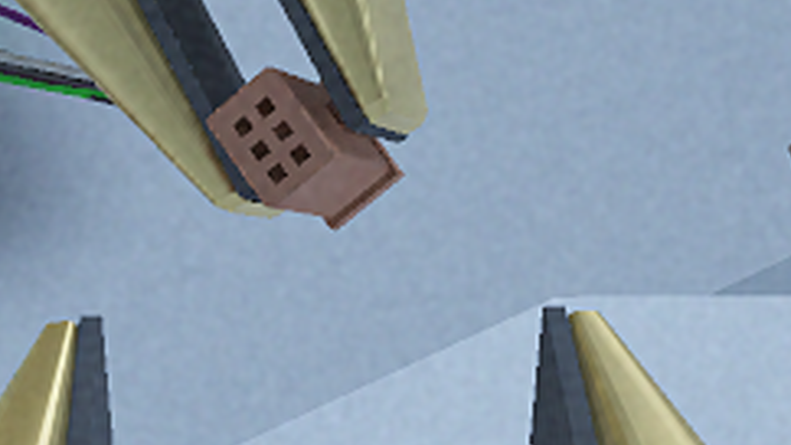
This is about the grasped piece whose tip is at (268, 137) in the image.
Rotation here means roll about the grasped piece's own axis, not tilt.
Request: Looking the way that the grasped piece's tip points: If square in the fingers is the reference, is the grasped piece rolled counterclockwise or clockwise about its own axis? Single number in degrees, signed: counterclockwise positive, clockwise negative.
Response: -8
